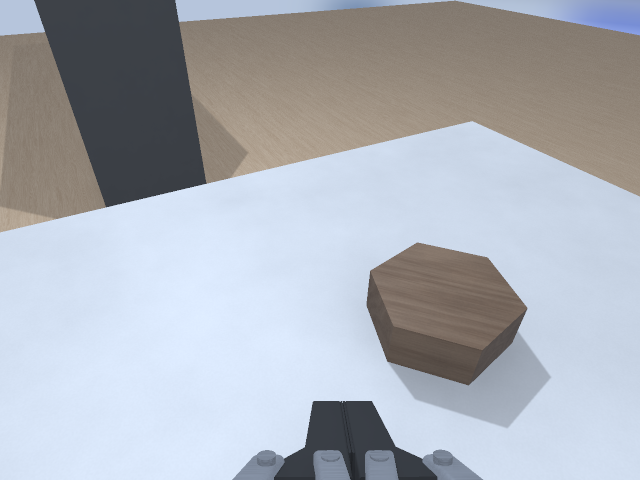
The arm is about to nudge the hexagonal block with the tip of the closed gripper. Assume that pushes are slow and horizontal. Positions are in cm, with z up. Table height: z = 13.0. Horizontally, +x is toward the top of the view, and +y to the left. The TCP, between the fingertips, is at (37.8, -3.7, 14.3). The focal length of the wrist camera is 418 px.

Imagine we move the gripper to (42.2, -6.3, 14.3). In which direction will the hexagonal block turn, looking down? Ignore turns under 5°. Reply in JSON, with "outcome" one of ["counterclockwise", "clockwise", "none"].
{"outcome": "clockwise"}

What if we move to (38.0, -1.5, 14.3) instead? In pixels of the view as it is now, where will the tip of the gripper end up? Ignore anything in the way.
(274, 407)

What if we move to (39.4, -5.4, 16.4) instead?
(392, 337)

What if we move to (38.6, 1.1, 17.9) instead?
(183, 321)
